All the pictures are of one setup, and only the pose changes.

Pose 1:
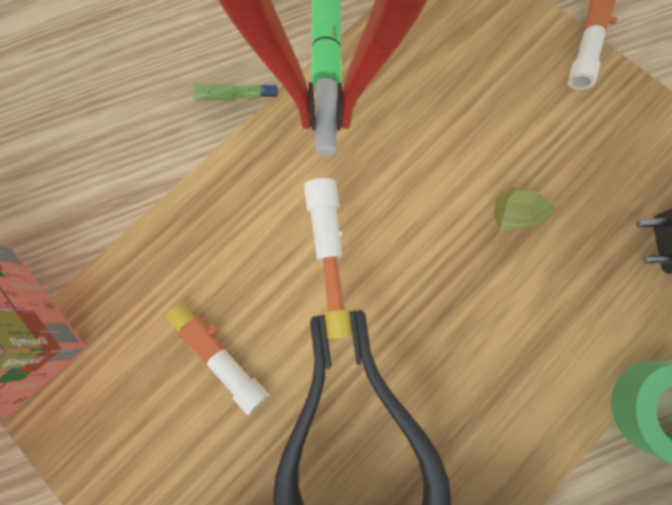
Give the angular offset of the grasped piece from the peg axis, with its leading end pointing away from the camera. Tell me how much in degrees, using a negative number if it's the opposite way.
-4
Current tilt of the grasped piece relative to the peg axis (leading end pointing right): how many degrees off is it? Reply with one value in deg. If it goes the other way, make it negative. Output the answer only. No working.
-8
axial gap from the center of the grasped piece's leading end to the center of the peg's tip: 9.2 mm

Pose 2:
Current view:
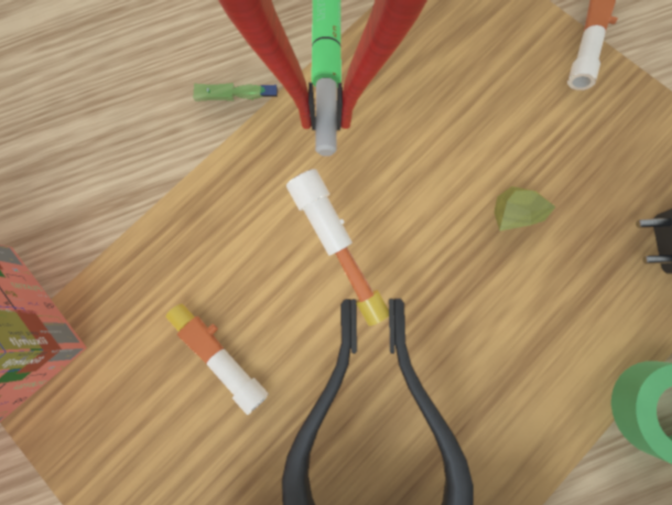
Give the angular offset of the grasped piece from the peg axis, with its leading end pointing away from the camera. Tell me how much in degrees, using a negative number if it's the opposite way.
-12
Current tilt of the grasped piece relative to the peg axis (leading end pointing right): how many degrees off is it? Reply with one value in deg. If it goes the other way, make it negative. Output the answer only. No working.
-30
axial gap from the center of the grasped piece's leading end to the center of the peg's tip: 11.5 mm

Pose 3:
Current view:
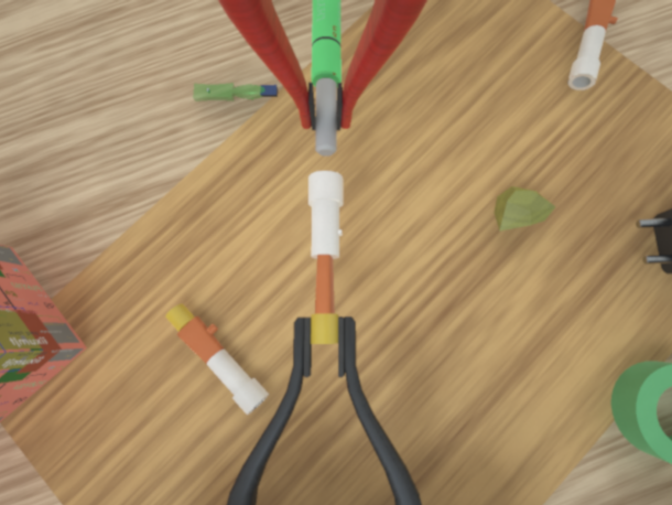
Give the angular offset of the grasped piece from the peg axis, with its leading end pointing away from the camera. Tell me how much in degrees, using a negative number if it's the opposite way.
0
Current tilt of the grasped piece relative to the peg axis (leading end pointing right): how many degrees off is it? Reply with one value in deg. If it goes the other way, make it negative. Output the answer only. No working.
0
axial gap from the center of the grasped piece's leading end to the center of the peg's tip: 10.8 mm
